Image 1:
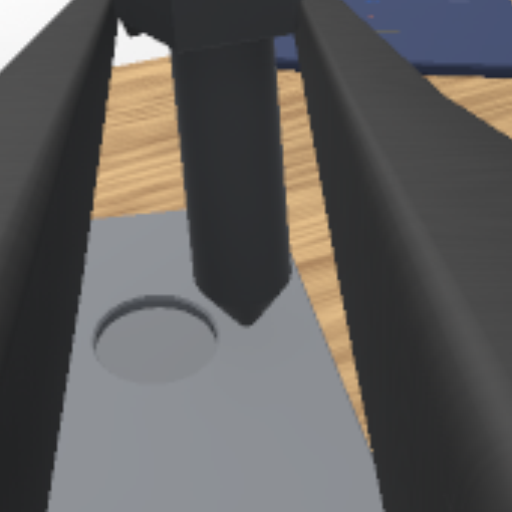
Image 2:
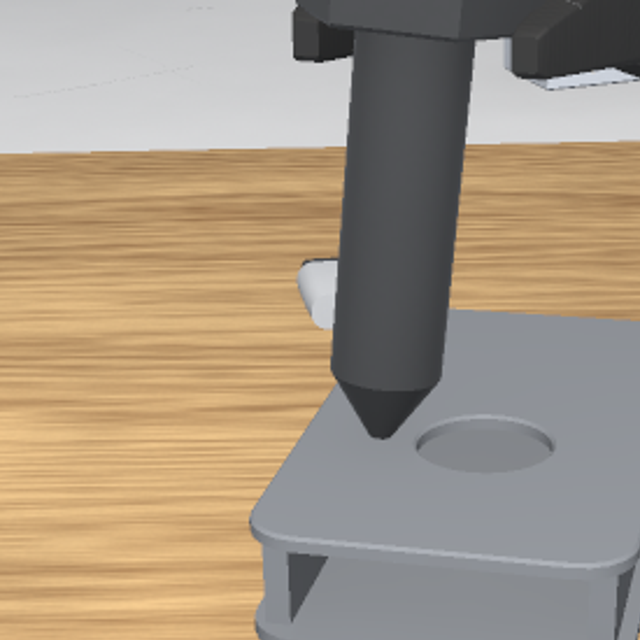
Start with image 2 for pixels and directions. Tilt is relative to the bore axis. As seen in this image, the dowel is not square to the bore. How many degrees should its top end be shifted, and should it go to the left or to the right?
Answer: 5 degrees, to the left
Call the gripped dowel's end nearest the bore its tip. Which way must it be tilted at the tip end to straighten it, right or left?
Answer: right
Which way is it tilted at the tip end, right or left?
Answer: left
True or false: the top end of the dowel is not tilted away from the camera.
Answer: False
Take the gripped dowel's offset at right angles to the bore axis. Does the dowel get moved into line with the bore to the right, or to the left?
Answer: right
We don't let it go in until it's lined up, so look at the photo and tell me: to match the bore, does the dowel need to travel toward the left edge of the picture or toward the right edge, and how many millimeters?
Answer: Toward the right edge, 13 mm
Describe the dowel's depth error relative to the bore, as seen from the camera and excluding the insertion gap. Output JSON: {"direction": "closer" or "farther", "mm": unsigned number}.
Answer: {"direction": "farther", "mm": 2}
